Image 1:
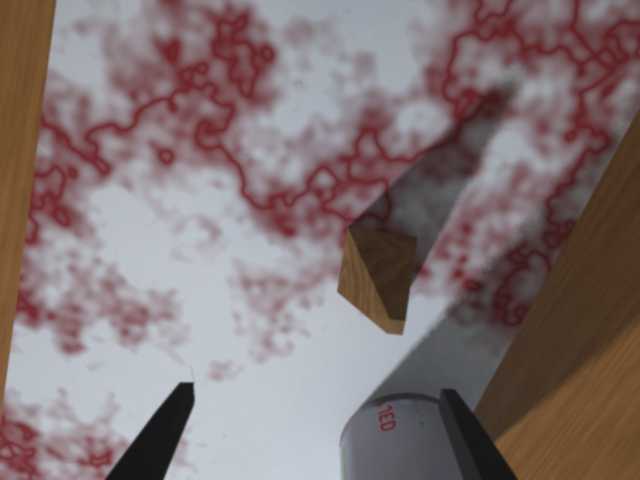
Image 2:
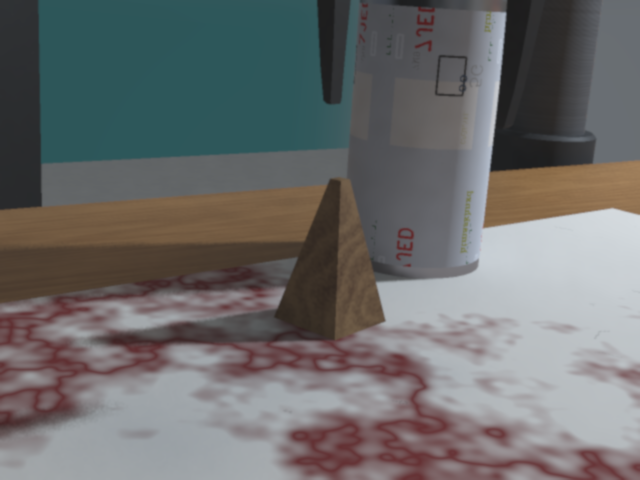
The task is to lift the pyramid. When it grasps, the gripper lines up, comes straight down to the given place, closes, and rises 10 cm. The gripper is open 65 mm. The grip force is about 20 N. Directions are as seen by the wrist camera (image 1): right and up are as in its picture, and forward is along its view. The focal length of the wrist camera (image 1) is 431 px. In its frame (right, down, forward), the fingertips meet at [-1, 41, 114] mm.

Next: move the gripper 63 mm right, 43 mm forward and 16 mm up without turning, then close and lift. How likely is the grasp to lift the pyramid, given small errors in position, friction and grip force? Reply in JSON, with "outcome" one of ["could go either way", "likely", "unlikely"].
{"outcome": "unlikely"}

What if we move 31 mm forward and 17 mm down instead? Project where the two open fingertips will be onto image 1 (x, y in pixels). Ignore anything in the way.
[221, 410] and [414, 415]

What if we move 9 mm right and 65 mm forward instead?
[262, 336] and [419, 340]

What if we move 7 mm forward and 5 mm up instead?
[202, 362] and [432, 368]

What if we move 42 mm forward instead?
[228, 350] and [407, 354]

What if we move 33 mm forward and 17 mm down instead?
[222, 408] and [413, 413]

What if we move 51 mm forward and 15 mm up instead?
[234, 306] and [403, 310]
